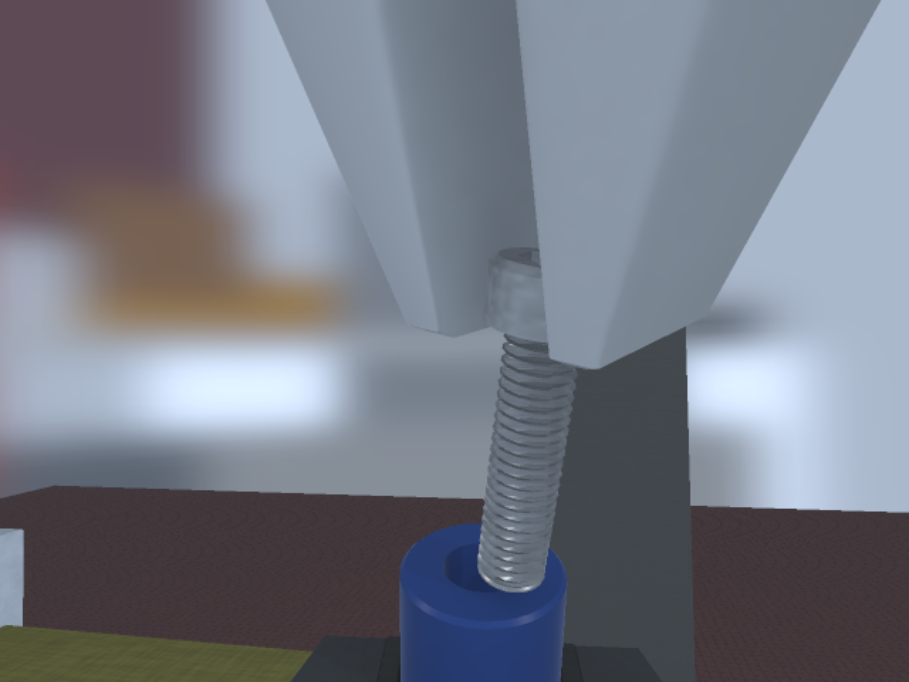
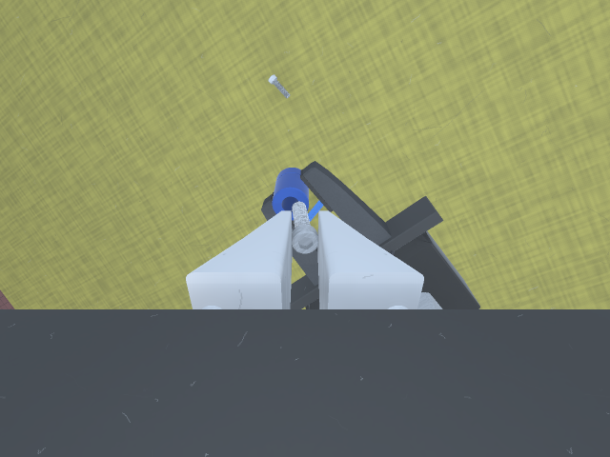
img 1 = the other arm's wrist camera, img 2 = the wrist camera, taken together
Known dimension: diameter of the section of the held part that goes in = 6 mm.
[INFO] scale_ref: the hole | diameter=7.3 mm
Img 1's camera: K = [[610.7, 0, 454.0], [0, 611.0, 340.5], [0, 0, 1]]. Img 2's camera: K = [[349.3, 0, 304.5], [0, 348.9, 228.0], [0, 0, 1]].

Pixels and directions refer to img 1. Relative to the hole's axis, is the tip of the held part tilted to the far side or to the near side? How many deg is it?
4° to the far side
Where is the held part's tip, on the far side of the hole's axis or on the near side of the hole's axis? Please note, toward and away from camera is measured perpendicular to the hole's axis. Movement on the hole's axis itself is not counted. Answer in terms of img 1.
near side
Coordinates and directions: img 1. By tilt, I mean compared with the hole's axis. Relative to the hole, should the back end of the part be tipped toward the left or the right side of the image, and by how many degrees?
Toward the left side, 5 degrees
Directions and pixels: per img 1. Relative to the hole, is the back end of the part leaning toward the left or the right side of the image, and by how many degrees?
Toward the right side, 5 degrees
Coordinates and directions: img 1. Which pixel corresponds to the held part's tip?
(510, 570)
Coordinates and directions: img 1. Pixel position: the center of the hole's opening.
(483, 566)
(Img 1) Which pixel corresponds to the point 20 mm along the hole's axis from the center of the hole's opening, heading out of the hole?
(489, 355)
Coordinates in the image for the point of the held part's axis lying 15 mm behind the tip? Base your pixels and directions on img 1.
(532, 412)
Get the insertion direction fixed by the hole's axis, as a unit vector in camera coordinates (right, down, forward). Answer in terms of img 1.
[-0.01, 0.97, 0.26]
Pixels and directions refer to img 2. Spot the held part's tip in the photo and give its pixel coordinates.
(299, 207)
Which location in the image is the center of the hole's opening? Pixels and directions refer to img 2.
(290, 204)
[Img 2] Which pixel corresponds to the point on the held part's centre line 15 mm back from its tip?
(302, 225)
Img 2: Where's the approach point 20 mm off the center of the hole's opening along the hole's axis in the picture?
(288, 229)
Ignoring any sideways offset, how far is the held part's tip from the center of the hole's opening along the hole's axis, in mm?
1.6 mm
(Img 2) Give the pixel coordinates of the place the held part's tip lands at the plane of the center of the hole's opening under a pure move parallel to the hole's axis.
(299, 206)
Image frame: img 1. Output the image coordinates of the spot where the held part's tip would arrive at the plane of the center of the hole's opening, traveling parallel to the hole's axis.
(509, 586)
